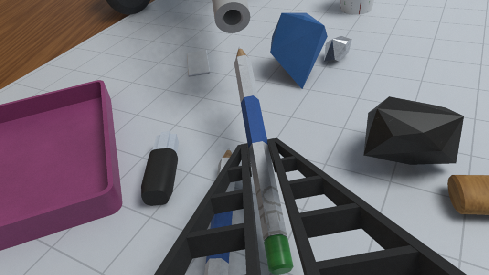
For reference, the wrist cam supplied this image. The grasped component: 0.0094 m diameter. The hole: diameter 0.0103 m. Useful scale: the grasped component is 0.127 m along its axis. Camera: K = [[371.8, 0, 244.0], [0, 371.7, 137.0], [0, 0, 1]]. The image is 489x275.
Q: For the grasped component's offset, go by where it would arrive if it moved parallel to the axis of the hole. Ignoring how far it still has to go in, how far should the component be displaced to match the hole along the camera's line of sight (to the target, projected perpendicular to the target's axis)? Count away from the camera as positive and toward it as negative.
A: -13.2 mm
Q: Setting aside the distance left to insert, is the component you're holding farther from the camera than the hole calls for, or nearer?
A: Farther
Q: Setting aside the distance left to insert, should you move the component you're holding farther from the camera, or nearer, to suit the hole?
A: Nearer
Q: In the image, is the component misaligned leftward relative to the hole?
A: No
